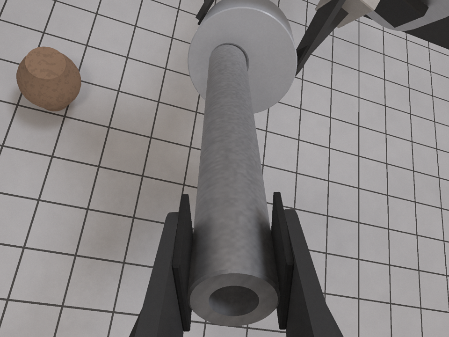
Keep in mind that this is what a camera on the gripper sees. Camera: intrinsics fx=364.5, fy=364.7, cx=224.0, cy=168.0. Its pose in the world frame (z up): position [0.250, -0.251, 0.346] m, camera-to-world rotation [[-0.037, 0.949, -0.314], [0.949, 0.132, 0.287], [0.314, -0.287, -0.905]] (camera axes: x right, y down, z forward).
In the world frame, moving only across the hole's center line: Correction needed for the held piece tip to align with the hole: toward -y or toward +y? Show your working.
Move to the right ≈ 0.6 mm, along [0.16, 0.97, 0.19]
Move away from the viewer ≈ 2.2 mm, along [0.57, 0.06, -0.82]
y: 0.6 × 0.97 + 2.2 × 0.06 = 0.7 mm
So: +y
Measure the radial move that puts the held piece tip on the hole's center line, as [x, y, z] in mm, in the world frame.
[1.4, 0.7, -1.7]
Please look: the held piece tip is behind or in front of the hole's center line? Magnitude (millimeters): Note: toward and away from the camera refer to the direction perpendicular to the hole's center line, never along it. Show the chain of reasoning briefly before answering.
Tip at (227, 63), hole at (228, 63)
Gap along the axis ≈ 6.6 mm
Pushed straight in, it lands at (228, 58)
Its miss has a component of 5.2 px toward the viewer
Scale that way ≈ 2.34 px/mm
Offset = 5.2 / 2.34 = 2.2 mm
So: 2.2 mm in front
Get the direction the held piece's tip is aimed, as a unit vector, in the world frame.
[-0.81, 0.15, -0.57]
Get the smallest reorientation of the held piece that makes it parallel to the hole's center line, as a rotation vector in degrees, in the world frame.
[3, 1, -4]
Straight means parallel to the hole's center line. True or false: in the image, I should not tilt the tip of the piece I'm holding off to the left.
True
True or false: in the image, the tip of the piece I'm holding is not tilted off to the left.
False
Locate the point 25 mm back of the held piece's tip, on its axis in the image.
(228, 88)
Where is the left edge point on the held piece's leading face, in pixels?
(209, 59)
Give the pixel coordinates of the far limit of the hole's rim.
(224, 80)
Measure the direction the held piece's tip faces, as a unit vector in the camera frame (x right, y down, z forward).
[0.00, -0.58, 0.81]
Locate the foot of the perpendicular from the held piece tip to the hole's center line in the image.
(227, 68)
